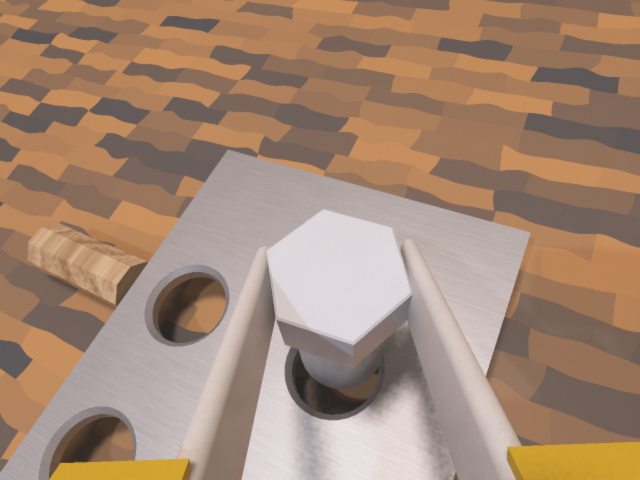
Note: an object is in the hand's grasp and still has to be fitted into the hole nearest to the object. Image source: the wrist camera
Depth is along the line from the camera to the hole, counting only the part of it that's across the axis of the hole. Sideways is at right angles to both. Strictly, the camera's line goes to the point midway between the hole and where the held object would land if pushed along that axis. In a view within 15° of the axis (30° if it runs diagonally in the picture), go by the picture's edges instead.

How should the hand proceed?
Tilt the object's tail end 6° left and 3° to the far side, pivoting on its lower end. Shift the object 5 mm left and 4 mm to the near side. Then push it straight in.
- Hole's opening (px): (333, 367)
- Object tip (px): (341, 347)
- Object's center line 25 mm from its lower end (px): (339, 316)
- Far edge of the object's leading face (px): (325, 311)
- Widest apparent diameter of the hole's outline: 89 px
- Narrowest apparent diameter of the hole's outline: 86 px
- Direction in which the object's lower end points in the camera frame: [0.05, 0.52, 0.85]
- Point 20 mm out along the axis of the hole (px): (323, 345)
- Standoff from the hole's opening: 2 mm
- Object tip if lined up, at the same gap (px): (332, 364)
